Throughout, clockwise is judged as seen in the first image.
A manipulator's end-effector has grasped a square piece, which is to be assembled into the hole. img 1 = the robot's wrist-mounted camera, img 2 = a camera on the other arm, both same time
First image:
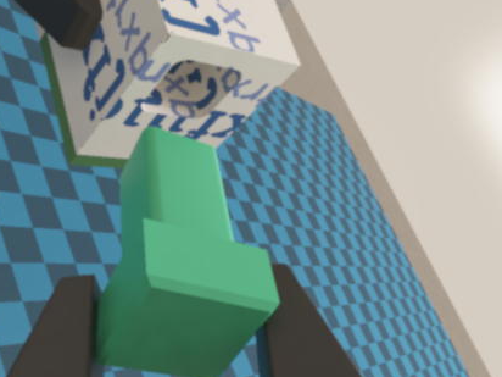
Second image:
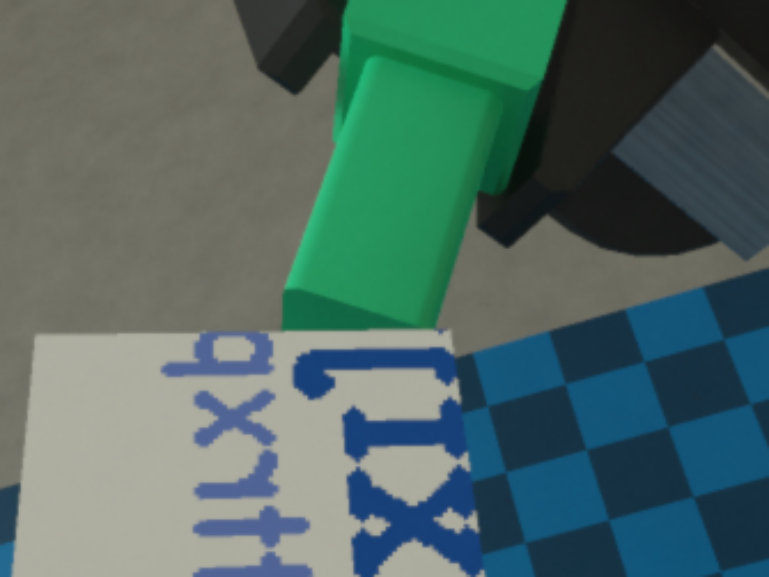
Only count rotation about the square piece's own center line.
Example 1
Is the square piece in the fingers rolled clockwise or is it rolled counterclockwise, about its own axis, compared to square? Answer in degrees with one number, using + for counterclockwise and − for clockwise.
-26
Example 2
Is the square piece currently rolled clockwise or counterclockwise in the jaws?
Clockwise
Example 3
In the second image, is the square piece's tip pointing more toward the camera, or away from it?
Toward
